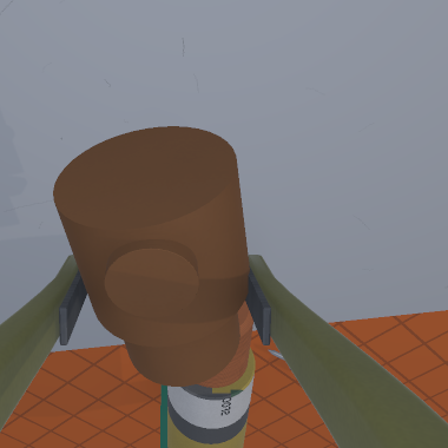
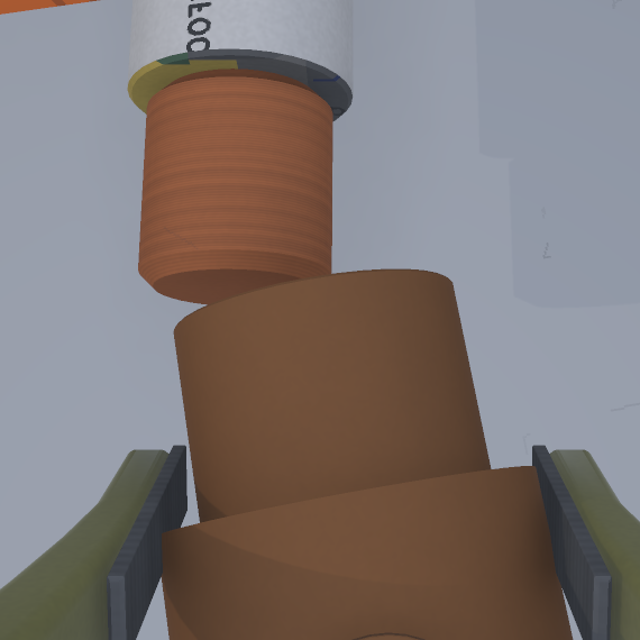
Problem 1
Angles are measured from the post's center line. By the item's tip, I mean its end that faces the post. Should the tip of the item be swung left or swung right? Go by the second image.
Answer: It should be swung right.

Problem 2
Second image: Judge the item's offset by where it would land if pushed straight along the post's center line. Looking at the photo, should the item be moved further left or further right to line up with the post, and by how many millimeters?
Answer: Further left, 9.8 mm

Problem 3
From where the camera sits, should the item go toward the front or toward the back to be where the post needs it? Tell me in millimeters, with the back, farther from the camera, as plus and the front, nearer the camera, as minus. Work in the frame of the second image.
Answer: +18.0 mm
